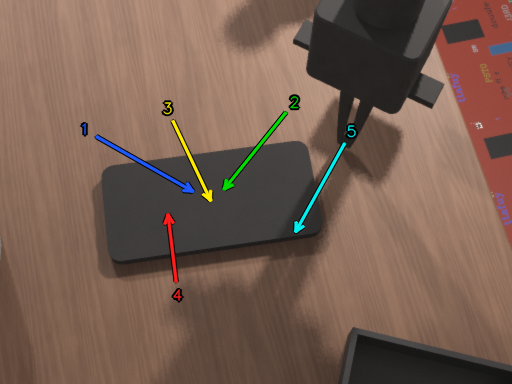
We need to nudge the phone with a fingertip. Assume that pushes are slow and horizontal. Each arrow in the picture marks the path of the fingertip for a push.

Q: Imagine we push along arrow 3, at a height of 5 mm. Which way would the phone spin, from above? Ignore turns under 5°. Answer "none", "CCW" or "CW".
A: none
